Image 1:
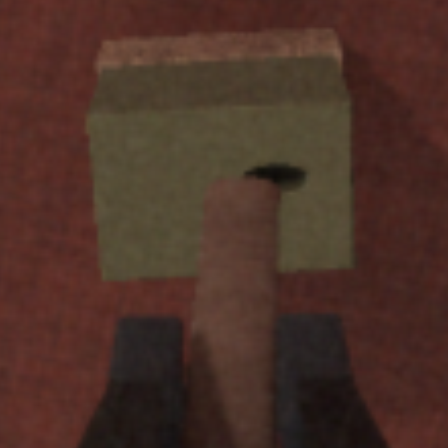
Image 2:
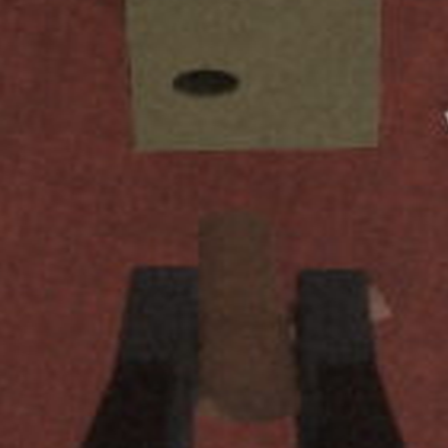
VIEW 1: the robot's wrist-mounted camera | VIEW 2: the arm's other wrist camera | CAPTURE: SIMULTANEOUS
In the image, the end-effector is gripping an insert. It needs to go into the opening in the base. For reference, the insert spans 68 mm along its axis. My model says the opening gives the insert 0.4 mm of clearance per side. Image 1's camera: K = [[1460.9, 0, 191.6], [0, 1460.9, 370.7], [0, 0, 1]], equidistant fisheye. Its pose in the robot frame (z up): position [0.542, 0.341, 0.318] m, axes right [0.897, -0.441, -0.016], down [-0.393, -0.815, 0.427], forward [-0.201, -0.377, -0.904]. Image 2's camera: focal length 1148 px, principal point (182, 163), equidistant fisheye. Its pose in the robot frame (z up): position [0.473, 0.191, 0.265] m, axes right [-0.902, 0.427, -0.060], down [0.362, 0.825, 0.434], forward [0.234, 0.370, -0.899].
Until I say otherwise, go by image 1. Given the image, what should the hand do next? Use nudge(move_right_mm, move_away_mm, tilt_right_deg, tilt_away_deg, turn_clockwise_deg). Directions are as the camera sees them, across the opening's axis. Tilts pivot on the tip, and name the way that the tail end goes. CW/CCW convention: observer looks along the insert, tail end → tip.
nudge(5.7, 10.7, 3, -11, -2)
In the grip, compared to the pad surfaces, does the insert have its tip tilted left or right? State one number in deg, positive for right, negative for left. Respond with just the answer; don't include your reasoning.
+3
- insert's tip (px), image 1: (242, 190)
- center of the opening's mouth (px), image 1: (275, 180)
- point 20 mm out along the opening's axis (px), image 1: (279, 215)
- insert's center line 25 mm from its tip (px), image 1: (238, 275)
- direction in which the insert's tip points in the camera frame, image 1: [0.06, -0.60, 0.80]
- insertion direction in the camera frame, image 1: [0.02, -0.43, 0.90]
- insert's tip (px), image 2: (234, 222)
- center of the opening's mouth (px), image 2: (204, 83)
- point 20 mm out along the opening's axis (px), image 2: (199, 125)
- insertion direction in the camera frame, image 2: [0.06, -0.43, 0.90]
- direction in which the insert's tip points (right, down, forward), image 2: [0.02, -0.25, 0.97]
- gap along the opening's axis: 37 mm
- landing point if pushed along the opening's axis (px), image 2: (237, 132)
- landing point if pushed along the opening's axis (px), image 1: (239, 127)
